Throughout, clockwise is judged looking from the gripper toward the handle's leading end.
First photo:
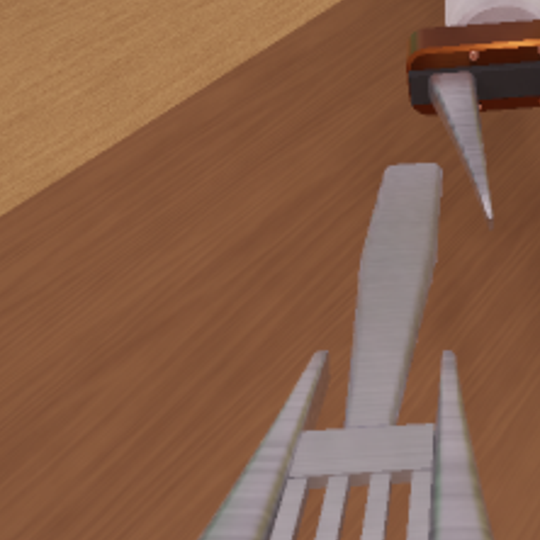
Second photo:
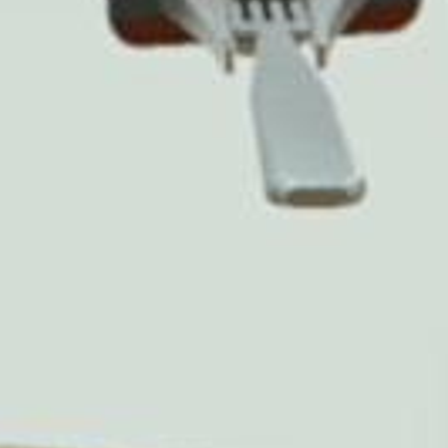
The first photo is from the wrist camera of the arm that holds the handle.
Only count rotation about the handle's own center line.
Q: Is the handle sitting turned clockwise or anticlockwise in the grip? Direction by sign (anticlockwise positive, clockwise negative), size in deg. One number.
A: +3
